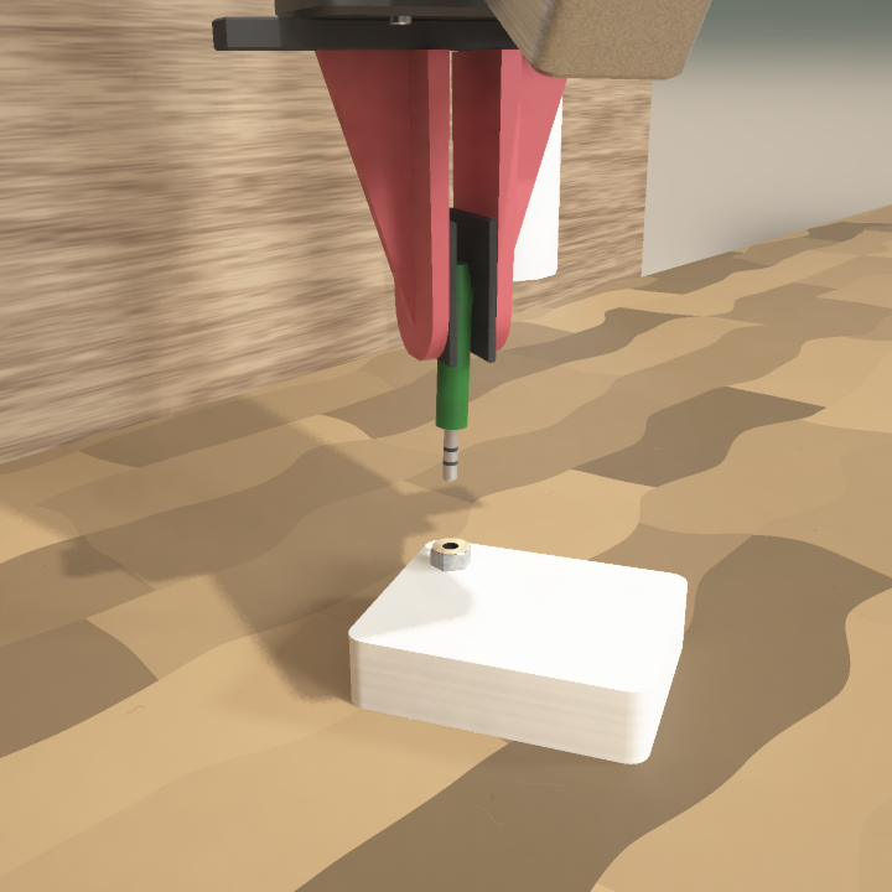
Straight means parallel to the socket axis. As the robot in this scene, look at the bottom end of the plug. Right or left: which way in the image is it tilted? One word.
left

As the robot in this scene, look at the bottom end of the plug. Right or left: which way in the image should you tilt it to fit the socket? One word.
right

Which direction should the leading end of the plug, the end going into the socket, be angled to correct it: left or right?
right
